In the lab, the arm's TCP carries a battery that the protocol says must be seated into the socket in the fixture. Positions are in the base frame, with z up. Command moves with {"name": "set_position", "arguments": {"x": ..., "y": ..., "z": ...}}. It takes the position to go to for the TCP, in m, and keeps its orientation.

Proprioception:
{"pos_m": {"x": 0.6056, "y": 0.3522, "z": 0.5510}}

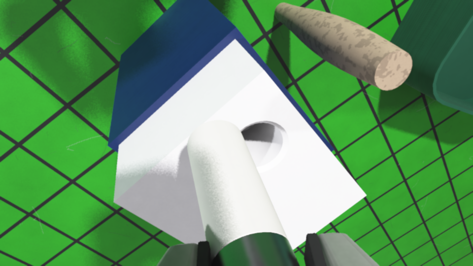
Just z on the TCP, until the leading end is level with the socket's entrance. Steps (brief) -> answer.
Now at {"x": 0.6056, "y": 0.3522, "z": 0.5510}
Move by {"x": 0.0000, "y": 0.0000, "z": -0.0120}
x: 0.6056 + 0.0000 = 0.6056
y: 0.3522 + 0.0000 = 0.3522
z: 0.5510 - 0.0120 = 0.5390
Final answer: {"name": "set_position", "arguments": {"x": 0.6056, "y": 0.3522, "z": 0.5390}}
